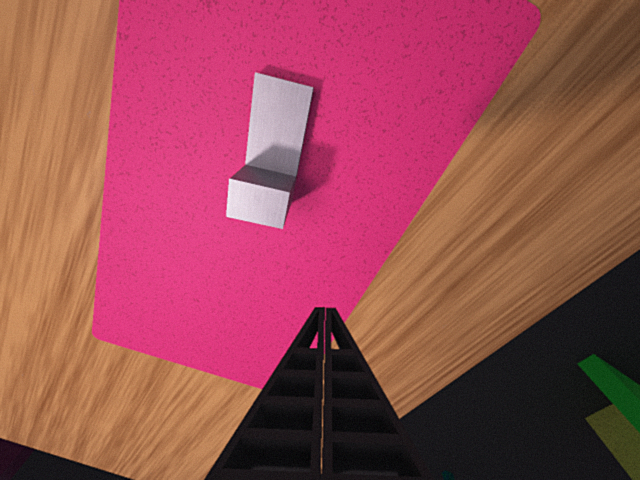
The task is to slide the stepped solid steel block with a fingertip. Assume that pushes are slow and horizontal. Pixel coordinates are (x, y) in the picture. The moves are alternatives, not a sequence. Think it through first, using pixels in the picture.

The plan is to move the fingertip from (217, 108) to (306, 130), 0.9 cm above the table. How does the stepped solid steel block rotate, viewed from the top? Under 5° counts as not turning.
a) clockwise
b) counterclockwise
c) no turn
Center of mass: (269, 170)
Looking along the push, its line passes 3.2 cm left of the center of mass.
Pushing on the left turns it clockwise.
Answer: a

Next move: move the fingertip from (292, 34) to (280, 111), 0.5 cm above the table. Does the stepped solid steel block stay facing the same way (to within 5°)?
Center of mass: (269, 170)
The line of the push goes through the center of mass.
That leaves almost no lever to turn it.
Answer: Yes
